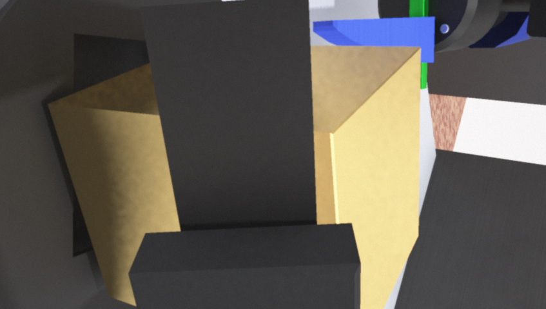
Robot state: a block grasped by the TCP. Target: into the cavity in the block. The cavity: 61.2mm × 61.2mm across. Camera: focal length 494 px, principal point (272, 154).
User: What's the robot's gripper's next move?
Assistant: Swing the block's rear end 2.3° toward the bottom of the picture, pivoting on its leading end. Roll it 17.6° clockwise, as seen from its rear end. Move the block 6.9 mm toward the top of the picture and 1.5 mm to the far side. Then push it straight in.
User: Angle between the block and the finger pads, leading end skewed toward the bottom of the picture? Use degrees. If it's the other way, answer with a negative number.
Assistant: 2.7
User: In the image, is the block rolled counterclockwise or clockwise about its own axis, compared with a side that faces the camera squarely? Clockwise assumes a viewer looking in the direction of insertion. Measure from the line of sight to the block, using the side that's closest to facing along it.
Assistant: Counterclockwise
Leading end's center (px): (154, 161)
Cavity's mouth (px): (152, 138)
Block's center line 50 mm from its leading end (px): (295, 184)
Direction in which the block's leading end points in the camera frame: [-0.87, -0.12, 0.48]
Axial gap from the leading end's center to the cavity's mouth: 4.2 mm
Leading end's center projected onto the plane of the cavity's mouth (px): (144, 159)
